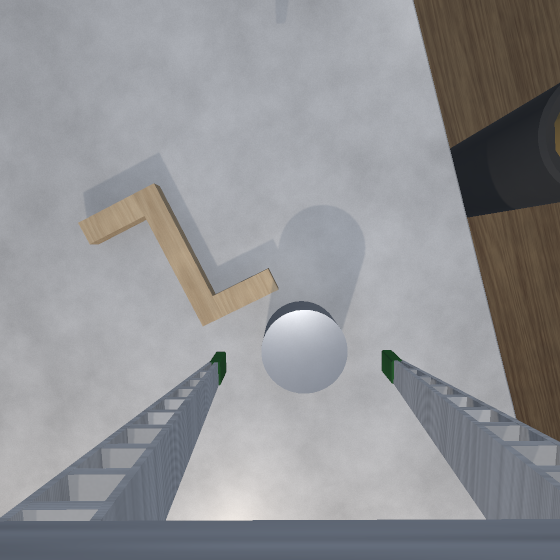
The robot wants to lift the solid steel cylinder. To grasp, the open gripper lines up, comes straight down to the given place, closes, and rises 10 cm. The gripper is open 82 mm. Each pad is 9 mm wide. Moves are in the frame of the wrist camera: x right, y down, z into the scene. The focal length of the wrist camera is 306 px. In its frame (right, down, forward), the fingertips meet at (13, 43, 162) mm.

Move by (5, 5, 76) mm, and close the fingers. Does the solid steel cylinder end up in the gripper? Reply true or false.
true

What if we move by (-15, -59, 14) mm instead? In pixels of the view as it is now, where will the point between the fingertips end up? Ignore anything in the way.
(276, 251)

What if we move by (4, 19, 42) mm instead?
(304, 372)
